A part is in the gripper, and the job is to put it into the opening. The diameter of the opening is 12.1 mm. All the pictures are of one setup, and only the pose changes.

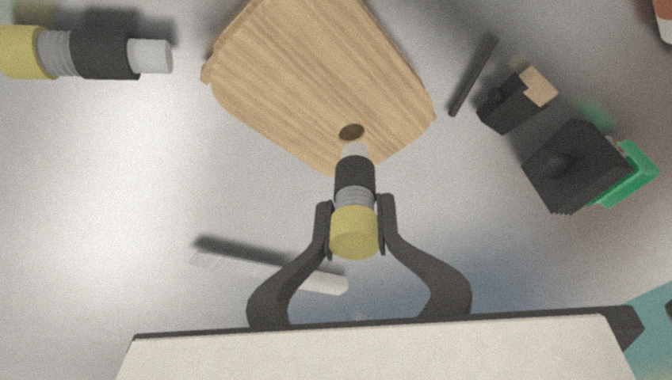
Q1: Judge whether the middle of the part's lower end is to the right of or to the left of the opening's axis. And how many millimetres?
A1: Left, 0.6 mm
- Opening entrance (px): (352, 134)
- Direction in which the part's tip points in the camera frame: [0.04, -0.73, 0.68]

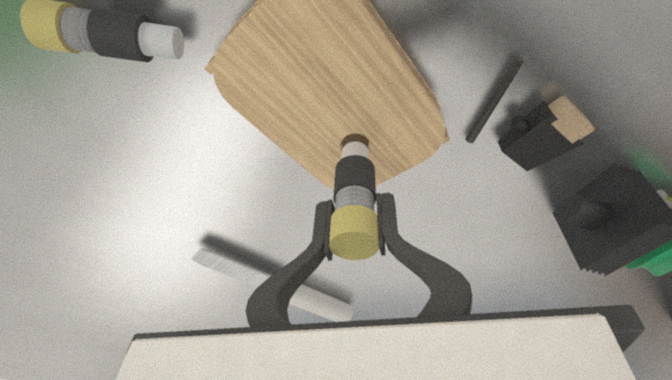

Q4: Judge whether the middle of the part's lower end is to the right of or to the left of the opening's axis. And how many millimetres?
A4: 0.0 mm
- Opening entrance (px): (355, 145)
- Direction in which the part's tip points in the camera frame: [0.04, -0.73, 0.68]

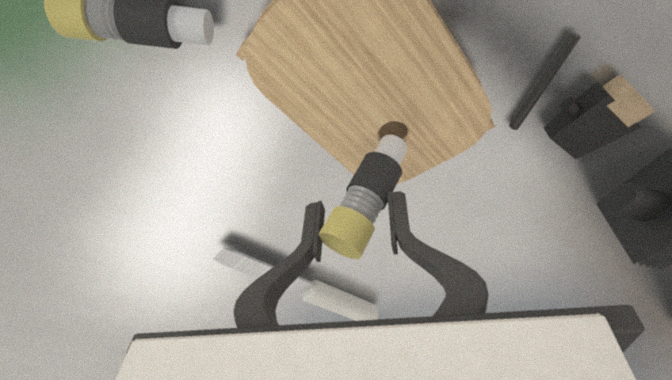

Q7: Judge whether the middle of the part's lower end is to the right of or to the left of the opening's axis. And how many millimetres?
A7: Right, 0.1 mm
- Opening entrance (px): (393, 134)
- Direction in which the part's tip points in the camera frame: [0.46, -0.78, 0.42]

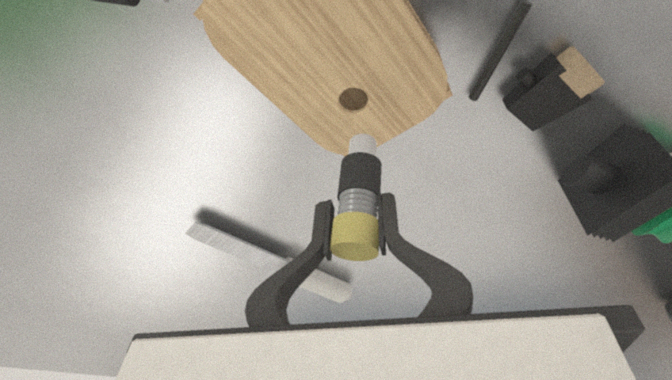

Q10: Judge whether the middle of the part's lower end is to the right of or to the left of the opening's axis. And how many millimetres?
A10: Right, 3.9 mm
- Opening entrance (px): (353, 101)
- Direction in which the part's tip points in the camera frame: [0.10, -0.84, 0.53]

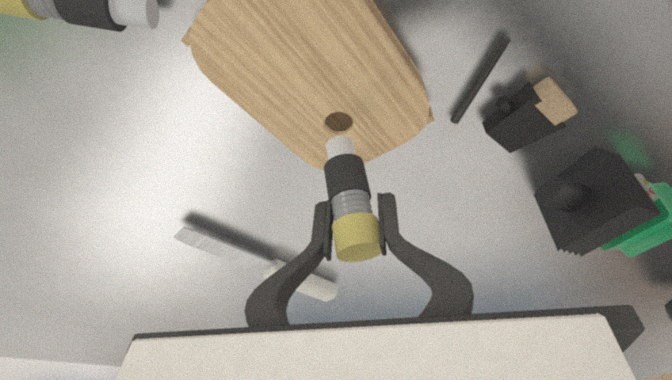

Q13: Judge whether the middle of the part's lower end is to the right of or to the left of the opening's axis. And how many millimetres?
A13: Right, 0.5 mm
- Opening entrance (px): (338, 124)
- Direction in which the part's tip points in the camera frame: [-0.14, -0.84, 0.53]

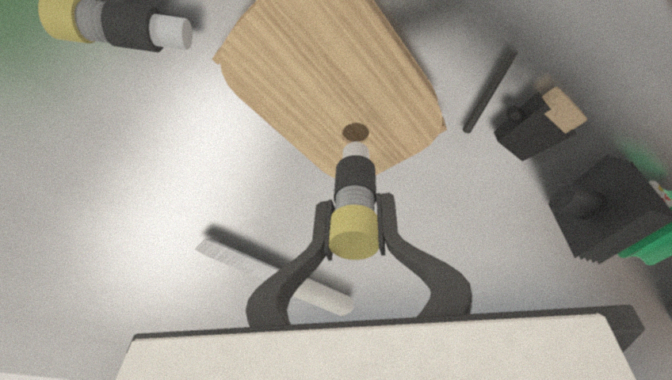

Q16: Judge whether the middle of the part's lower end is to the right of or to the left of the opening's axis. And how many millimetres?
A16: Right, 0.2 mm
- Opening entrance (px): (355, 134)
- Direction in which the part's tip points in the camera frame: [0.05, -0.72, 0.69]

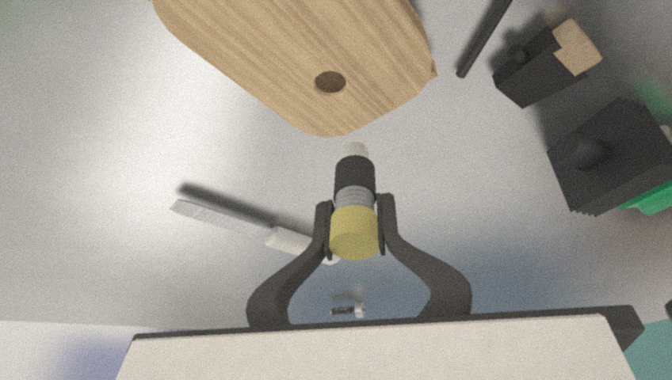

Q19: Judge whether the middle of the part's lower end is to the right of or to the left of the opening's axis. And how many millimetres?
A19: Right, 9.9 mm
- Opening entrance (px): (330, 85)
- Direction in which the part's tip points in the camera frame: [0.04, -0.73, 0.68]

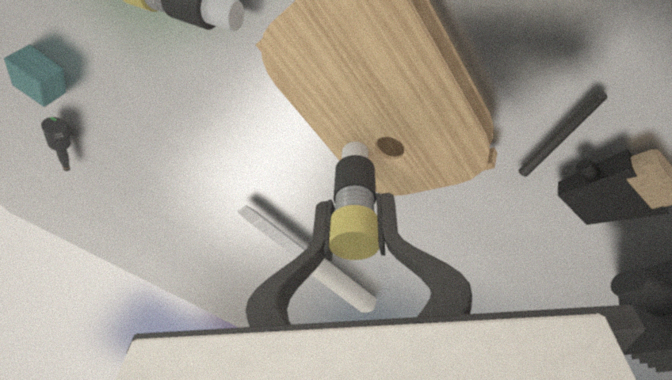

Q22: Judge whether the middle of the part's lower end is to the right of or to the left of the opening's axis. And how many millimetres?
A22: Left, 12.4 mm
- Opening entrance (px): (389, 149)
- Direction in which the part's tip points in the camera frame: [0.04, -0.73, 0.68]
